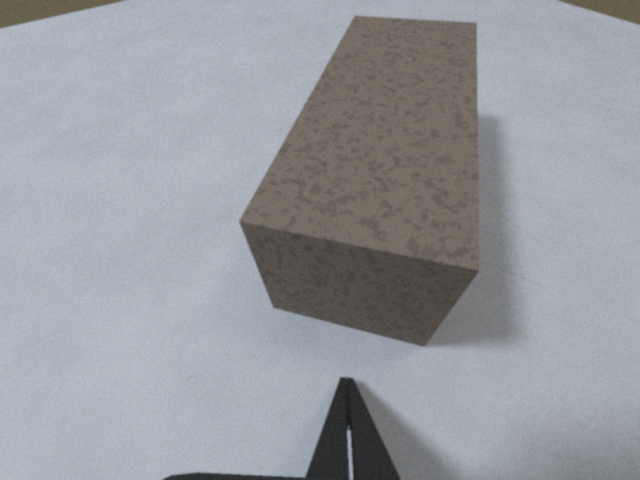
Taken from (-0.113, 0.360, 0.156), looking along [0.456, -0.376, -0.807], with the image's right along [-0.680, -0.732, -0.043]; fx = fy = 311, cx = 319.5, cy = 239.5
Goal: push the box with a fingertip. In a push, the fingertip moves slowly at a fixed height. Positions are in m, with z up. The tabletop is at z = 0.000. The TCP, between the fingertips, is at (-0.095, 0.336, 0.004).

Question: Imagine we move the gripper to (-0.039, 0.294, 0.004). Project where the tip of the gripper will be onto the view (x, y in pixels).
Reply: (328, 255)

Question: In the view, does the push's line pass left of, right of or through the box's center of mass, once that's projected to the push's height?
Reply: Left of it

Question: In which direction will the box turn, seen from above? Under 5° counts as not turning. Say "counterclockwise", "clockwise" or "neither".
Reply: clockwise
